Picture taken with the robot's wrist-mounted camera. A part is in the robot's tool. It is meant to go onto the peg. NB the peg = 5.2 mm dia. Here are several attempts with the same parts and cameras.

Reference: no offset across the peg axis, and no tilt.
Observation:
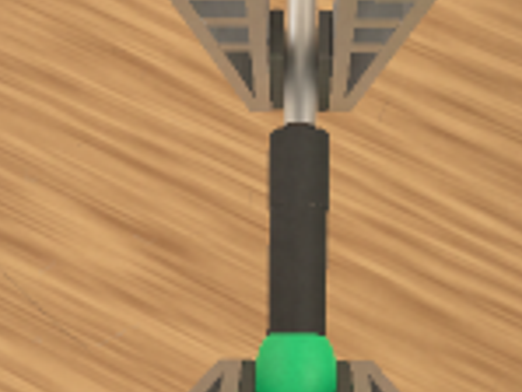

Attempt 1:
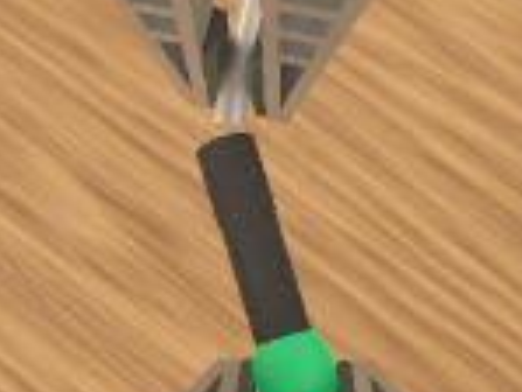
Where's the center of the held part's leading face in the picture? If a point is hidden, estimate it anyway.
[224, 144]
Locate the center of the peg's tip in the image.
[227, 127]
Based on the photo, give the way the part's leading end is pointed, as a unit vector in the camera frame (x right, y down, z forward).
[-0.29, -0.94, 0.15]

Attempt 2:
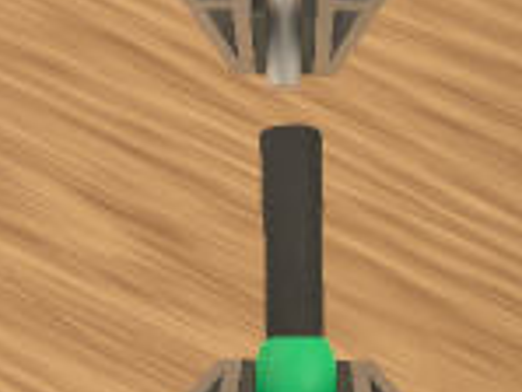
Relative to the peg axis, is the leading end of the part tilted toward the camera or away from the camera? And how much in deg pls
toward, 3 deg
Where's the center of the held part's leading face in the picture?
[290, 132]
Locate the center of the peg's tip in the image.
[283, 89]
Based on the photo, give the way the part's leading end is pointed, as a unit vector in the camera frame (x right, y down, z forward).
[-0.02, -0.99, 0.12]

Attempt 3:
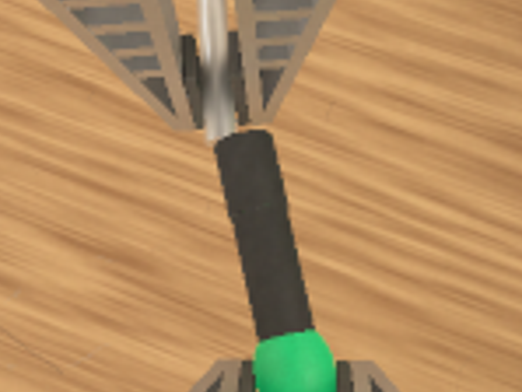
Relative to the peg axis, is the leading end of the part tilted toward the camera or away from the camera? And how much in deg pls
0 deg
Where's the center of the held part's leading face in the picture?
[242, 140]
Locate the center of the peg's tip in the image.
[221, 143]
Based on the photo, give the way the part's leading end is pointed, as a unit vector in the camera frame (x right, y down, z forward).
[-0.22, -0.96, 0.18]

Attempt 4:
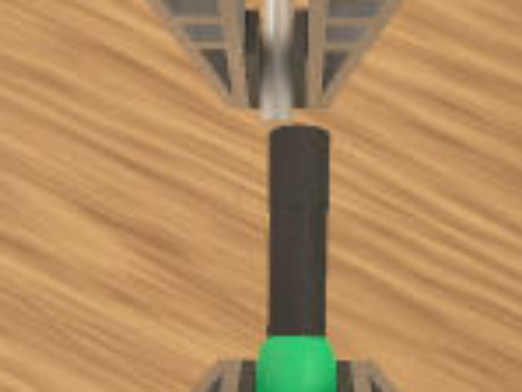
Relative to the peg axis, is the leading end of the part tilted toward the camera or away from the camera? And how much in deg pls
toward, 2 deg
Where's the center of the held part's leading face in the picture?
[299, 132]
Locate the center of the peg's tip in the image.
[276, 124]
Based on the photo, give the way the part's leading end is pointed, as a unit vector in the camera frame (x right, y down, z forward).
[0.02, -0.99, 0.13]

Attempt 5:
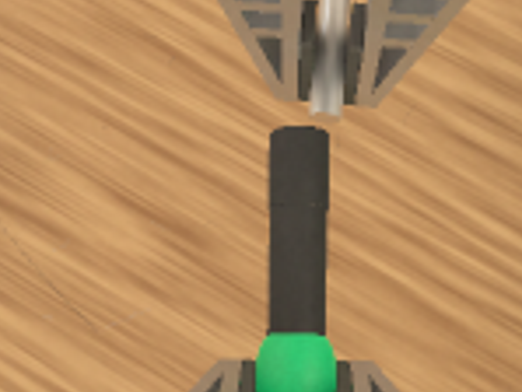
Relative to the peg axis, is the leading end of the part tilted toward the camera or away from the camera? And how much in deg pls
0 deg
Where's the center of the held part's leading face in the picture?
[299, 134]
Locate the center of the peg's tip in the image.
[324, 118]
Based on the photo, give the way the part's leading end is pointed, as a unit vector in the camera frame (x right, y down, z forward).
[0.02, -0.98, 0.17]

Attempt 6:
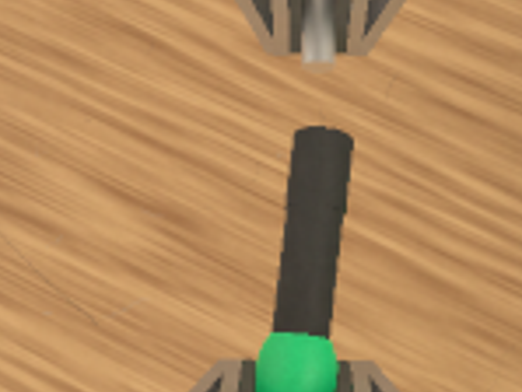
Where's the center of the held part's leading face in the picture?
[323, 135]
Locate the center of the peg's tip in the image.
[318, 66]
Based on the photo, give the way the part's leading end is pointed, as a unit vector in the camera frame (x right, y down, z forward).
[0.12, -0.98, 0.17]

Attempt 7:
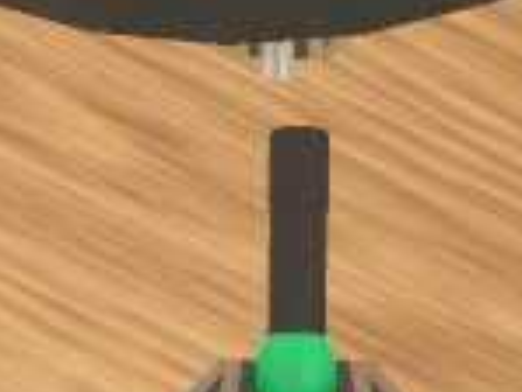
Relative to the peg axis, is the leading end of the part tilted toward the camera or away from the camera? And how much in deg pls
away, 9 deg
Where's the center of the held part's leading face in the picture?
[299, 134]
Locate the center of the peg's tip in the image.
[277, 81]
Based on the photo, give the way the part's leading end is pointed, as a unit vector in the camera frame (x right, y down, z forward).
[0.02, -0.98, 0.17]
